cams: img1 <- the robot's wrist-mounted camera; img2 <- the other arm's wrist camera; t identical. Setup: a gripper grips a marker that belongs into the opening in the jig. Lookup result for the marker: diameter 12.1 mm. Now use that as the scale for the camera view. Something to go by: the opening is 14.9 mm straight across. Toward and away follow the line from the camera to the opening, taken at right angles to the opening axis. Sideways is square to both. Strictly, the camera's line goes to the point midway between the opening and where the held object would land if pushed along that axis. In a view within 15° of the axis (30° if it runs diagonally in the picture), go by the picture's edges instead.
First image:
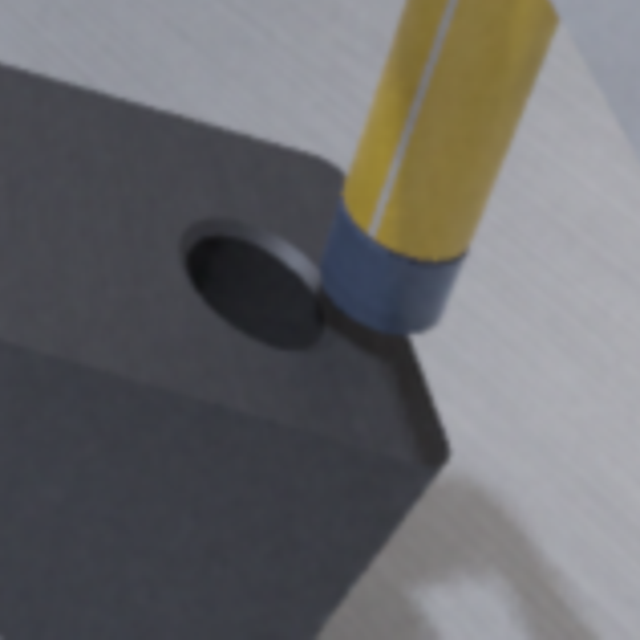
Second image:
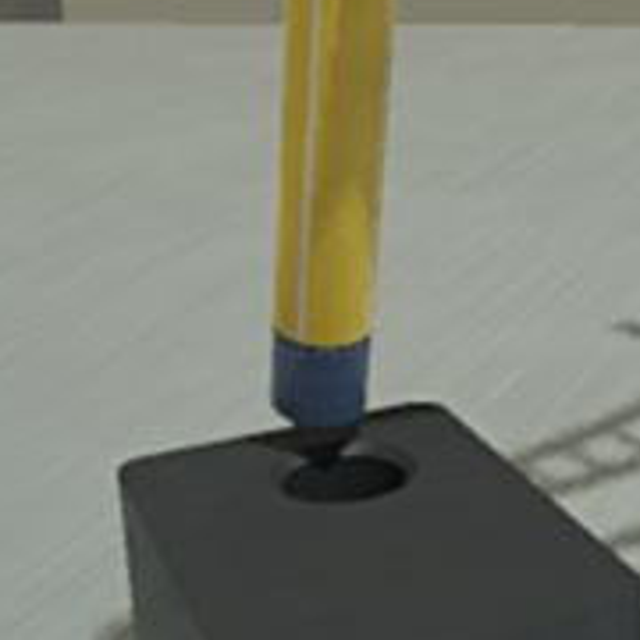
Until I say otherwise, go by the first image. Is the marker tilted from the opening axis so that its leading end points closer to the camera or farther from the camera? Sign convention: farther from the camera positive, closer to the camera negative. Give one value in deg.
+10

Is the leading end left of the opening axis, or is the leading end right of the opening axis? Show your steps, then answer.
Leading end at (378, 292), opening at (259, 282)
Gap along the axis ≈ 4.0 mm
Pushed straight in, it lands at (361, 317)
Its miss has a component of 104.7 px right
Scale that way ≈ 10.98 px/mm
Offset = 104.7 / 10.98 = 9.5 mm
=> right

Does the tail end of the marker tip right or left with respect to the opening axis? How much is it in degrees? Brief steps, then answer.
Leading end at (378, 292)
30 mm back along its center line: (456, 76)
If it were straight, that would be at (520, 77)
The difference has a component of 55.4 px left
At about 12.35 px/mm, that's 55.4 / 12.35 = 4.5 mm
Its tail end leans asin(4.5 / 30) = 9° that way, so its leading end points right
=> 9° left
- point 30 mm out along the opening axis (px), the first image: (388, 70)
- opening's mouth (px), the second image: (343, 470)
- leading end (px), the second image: (317, 406)
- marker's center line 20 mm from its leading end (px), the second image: (326, 260)
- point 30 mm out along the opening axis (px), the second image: (323, 221)
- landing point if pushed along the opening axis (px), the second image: (320, 436)

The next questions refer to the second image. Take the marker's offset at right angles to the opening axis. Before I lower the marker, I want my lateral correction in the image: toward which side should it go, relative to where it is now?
The right.

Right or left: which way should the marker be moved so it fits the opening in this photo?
right
